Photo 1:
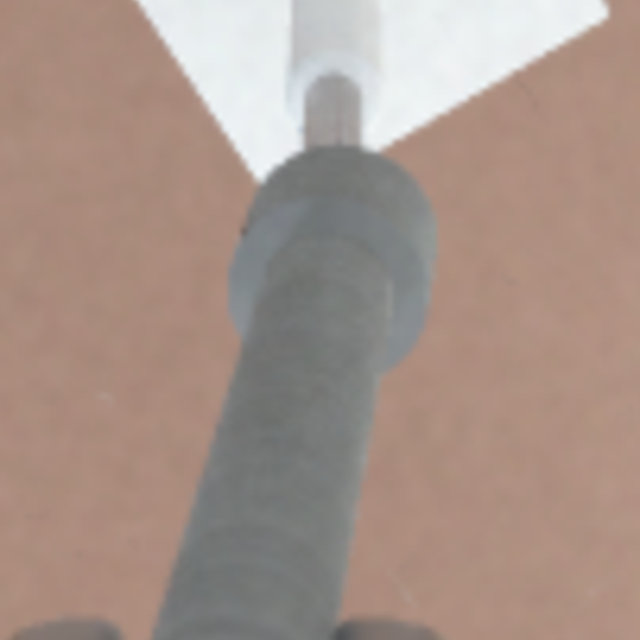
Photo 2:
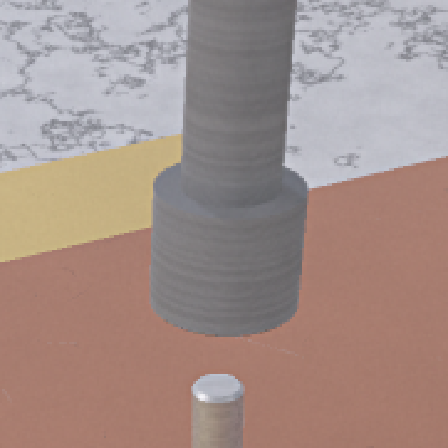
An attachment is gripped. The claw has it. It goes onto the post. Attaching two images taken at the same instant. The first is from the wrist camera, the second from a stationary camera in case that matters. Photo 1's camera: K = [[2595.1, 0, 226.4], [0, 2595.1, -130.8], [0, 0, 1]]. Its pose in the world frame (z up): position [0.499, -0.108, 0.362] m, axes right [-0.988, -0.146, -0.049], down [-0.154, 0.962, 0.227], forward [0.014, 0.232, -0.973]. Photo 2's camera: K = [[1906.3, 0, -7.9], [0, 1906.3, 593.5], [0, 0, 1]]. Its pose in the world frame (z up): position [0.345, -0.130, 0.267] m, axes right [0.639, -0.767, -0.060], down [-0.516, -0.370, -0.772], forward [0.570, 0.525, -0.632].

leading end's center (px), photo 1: [341, 233]
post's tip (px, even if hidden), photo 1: [331, 196]
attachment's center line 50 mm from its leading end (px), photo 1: [272, 520]
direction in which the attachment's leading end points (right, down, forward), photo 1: [0.13, -0.22, 0.97]
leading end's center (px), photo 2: [223, 302]
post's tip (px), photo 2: [218, 384]
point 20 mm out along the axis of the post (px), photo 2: [220, 218]
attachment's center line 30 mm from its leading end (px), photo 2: [241, 16]
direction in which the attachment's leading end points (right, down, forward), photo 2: [0.01, 0.81, 0.58]
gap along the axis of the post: 11.0 mm
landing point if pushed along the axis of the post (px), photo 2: [221, 391]
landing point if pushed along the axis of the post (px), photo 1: [342, 186]
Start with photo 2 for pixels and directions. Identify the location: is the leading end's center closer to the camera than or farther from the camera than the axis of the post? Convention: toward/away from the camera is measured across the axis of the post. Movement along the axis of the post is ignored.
closer
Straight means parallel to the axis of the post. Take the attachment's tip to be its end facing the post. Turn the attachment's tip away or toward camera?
away
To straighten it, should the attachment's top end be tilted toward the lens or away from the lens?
Toward the lens, 4 degrees.
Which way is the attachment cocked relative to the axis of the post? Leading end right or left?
left
